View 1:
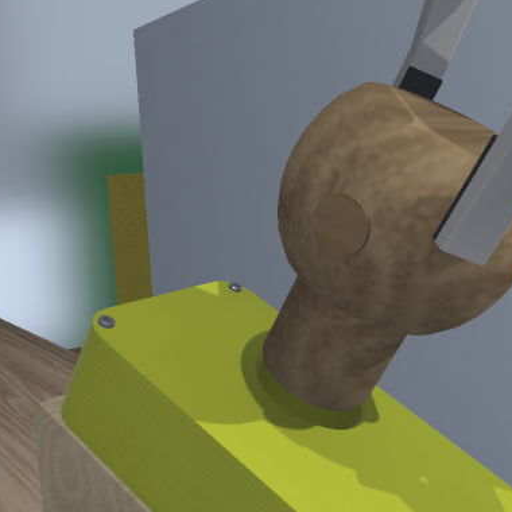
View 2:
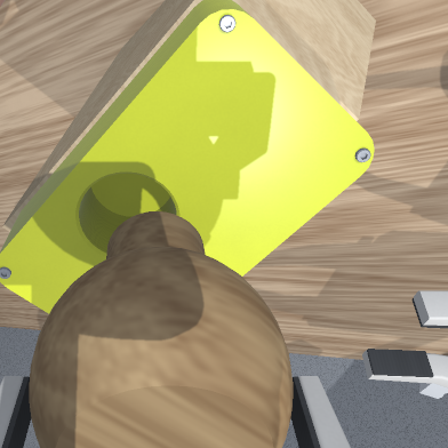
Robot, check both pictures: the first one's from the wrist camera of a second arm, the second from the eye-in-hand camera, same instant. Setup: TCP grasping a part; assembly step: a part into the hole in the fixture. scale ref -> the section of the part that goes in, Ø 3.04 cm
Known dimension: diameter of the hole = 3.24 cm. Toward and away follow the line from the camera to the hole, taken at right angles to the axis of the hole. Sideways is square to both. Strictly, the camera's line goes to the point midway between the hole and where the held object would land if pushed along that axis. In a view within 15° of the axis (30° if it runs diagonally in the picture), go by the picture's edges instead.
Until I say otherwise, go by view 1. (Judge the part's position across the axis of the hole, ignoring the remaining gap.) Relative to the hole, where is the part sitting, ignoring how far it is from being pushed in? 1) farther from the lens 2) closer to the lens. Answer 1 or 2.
2

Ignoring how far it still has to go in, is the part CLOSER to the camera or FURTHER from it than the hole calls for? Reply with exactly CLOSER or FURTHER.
CLOSER

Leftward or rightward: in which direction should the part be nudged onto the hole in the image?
Rightward

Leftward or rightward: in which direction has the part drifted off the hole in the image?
Leftward

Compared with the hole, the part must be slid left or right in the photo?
Right

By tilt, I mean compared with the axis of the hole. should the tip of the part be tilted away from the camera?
no

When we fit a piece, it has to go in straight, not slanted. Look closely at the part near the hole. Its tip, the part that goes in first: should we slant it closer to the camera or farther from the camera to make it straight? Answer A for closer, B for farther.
A

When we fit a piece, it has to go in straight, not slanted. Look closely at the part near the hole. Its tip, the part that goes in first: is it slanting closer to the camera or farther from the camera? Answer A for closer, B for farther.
B
